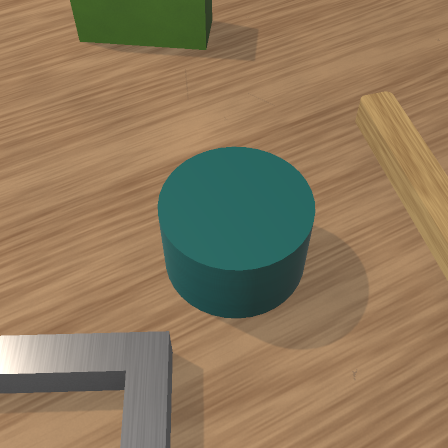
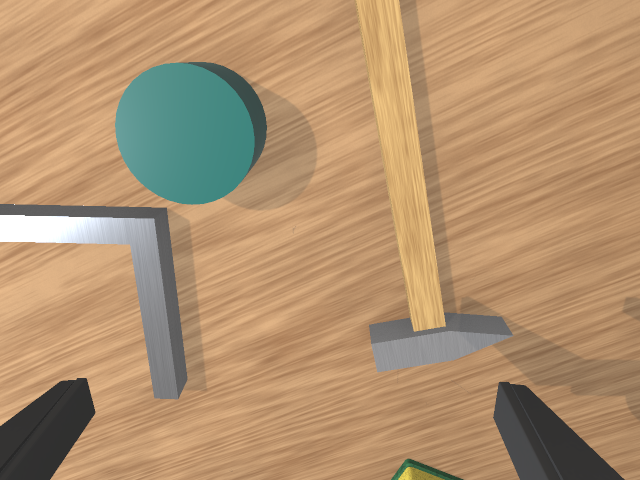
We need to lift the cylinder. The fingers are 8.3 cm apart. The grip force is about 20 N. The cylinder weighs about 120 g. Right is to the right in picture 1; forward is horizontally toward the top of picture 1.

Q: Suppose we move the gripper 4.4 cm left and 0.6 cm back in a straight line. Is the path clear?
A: Yes.
